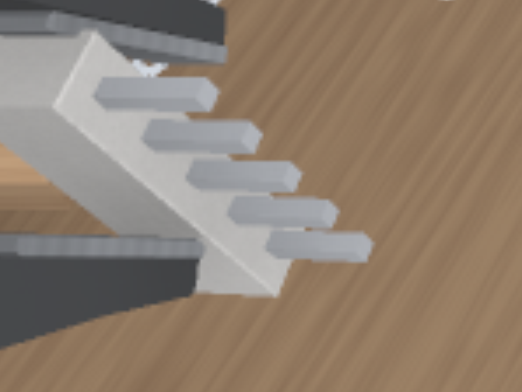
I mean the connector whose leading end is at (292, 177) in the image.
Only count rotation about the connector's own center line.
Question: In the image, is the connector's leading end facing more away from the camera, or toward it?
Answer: Toward
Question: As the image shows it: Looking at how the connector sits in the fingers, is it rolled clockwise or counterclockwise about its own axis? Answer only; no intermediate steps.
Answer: Clockwise
